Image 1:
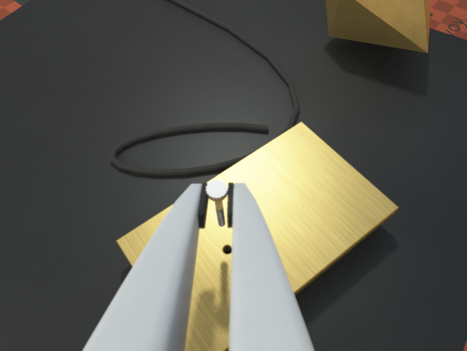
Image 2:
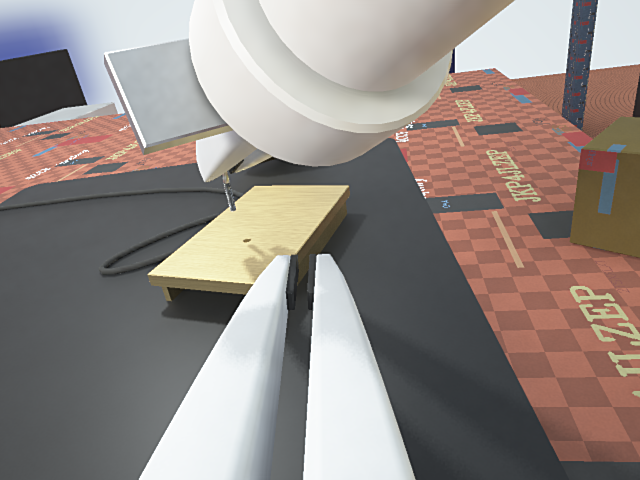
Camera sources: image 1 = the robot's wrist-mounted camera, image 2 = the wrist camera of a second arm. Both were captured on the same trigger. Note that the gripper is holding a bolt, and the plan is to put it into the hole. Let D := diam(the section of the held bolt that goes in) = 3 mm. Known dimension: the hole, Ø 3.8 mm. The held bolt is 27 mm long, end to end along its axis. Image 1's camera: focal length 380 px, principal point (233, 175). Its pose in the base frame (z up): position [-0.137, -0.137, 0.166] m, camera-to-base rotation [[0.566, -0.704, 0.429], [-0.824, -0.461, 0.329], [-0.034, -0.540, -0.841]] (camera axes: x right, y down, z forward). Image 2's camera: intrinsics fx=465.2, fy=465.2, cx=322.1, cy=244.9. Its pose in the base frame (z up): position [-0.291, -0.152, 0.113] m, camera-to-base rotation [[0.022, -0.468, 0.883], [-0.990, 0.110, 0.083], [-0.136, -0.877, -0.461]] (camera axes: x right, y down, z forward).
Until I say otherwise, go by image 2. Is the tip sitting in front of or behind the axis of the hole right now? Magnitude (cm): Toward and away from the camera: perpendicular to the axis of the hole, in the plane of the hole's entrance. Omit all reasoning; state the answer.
0.38 cm behind
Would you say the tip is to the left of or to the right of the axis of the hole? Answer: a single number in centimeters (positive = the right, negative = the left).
-0.29
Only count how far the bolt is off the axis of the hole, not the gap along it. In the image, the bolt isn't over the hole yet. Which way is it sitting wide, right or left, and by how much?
Left, 2.9 mm
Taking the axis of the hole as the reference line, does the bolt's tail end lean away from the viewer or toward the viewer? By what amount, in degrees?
0°
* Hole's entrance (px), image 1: (227, 249)
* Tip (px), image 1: (221, 223)
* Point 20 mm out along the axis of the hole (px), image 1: (224, 228)
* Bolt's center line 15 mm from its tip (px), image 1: (219, 205)
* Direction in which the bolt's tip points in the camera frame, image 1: [0.04, 0.54, 0.84]
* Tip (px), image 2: (233, 210)
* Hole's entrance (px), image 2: (247, 240)
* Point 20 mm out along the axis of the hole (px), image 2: (238, 202)
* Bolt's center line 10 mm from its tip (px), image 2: (228, 190)
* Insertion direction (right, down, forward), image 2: [0.14, 0.88, 0.46]
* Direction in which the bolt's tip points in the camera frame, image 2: [0.14, 0.88, 0.46]
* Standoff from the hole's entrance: 1.50 cm
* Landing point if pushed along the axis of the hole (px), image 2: (240, 238)
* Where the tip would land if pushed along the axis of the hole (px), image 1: (223, 239)
